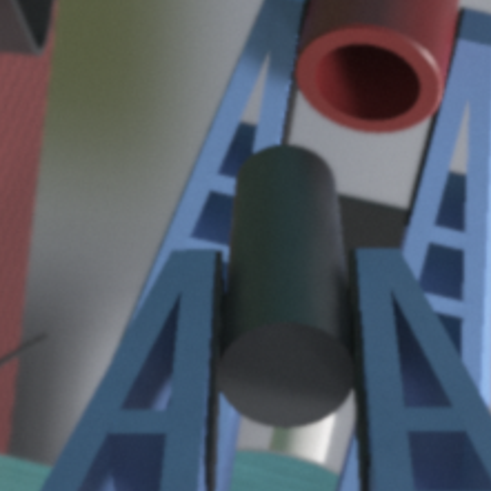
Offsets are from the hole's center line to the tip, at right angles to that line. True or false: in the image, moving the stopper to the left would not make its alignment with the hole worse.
False
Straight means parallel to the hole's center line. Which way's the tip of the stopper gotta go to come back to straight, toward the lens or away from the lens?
Toward
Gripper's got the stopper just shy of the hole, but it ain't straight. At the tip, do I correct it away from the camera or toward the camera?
Toward
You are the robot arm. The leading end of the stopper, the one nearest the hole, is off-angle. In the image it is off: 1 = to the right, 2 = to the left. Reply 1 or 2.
2
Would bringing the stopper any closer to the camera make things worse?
No
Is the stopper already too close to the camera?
No
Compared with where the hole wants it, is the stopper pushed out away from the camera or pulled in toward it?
Pushed out
